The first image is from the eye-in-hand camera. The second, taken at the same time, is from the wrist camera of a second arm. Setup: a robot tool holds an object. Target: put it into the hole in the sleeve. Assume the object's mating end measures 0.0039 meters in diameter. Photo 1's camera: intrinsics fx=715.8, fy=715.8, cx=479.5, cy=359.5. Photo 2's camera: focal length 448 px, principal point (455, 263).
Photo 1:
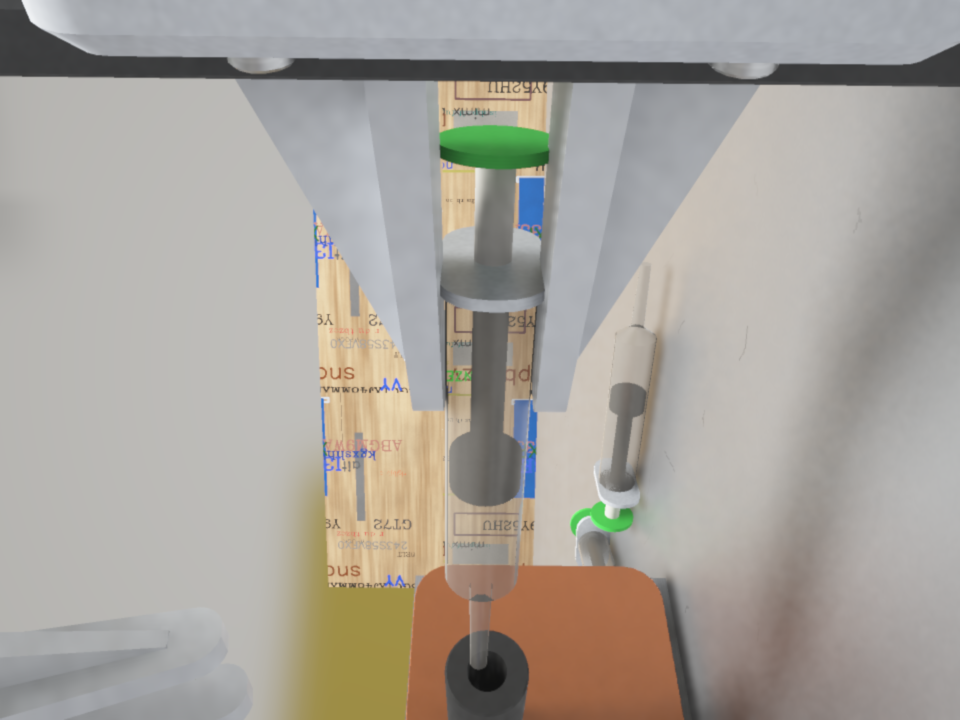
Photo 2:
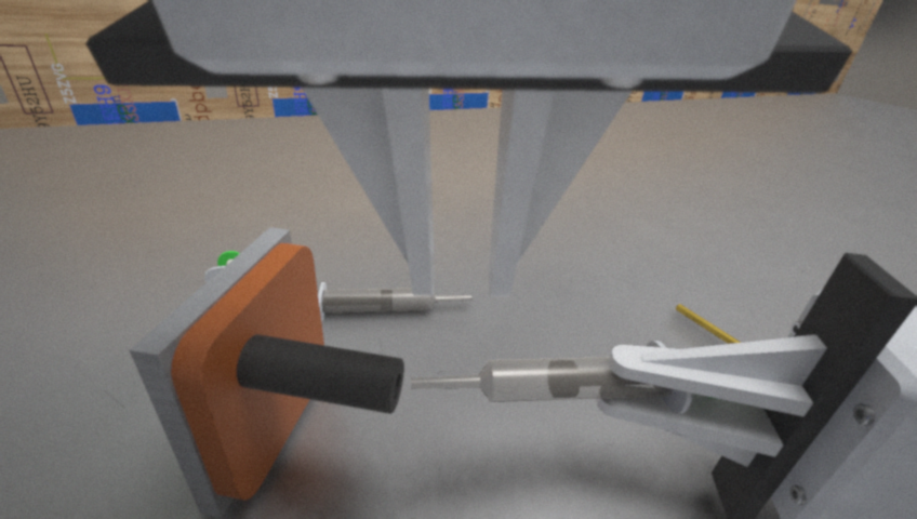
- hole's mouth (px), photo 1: (486, 671)
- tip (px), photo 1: (478, 661)
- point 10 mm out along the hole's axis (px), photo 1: (487, 649)
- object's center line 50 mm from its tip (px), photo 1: (486, 444)
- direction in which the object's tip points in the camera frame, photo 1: [-0.02, 0.86, 0.51]
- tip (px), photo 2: (410, 383)
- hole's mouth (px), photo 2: (397, 385)
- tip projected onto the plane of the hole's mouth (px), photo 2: (397, 381)
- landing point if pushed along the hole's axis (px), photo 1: (478, 669)

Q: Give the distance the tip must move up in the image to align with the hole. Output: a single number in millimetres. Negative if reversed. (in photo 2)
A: -1.3

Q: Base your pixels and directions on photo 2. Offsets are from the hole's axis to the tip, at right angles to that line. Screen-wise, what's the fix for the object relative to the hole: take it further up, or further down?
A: Take it further down on the screen.

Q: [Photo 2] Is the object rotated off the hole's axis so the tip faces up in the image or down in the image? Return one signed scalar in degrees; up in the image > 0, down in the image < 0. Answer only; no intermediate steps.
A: -11.3

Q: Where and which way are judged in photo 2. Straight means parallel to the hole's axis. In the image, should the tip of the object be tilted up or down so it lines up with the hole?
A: up

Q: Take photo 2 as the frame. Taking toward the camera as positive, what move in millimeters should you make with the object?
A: -1.1 mm

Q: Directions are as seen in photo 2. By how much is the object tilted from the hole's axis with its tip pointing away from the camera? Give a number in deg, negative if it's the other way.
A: -11.4

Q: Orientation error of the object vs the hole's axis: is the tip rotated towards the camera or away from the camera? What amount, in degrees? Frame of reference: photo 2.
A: towards, 11.4 degrees
